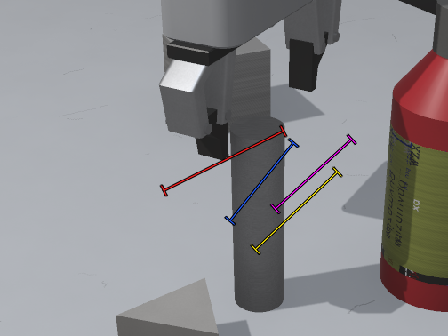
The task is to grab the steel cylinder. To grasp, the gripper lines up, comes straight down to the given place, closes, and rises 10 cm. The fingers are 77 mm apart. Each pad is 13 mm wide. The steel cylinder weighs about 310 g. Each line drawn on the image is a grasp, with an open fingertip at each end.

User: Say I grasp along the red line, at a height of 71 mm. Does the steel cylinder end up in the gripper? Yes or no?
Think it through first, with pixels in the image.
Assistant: Open fingertips: (163, 190) and (283, 131)
Way in: clear.
The fingers overlap it by 20 mm from their tips.
They only catch its edge, so the first finger pushes it aside.
Answer: No
